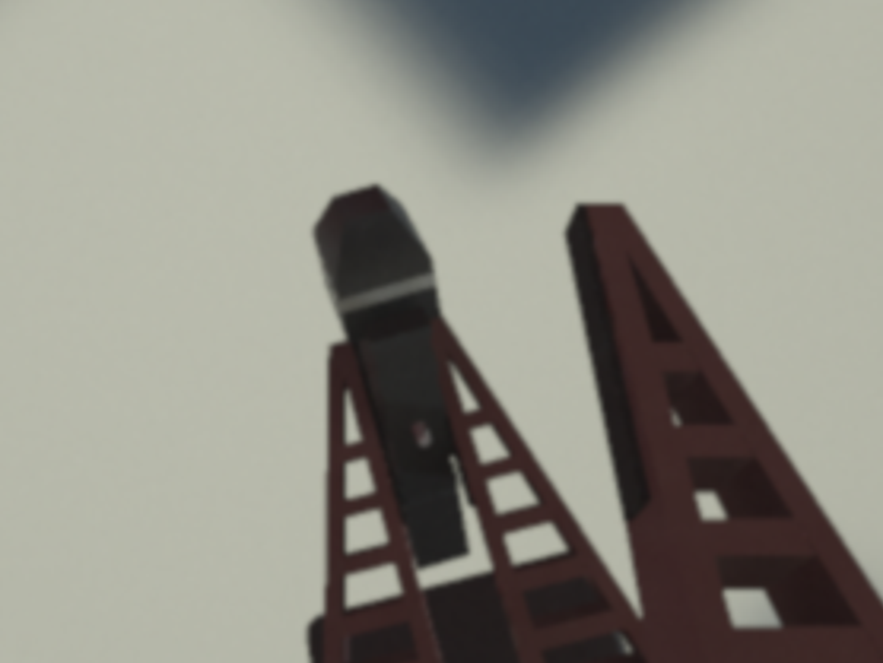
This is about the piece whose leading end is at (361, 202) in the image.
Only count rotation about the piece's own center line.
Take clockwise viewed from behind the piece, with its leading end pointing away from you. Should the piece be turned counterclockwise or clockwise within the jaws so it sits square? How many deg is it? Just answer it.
Counterclockwise, 5°

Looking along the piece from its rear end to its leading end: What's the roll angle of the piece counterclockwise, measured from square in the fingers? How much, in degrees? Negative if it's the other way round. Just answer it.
-5
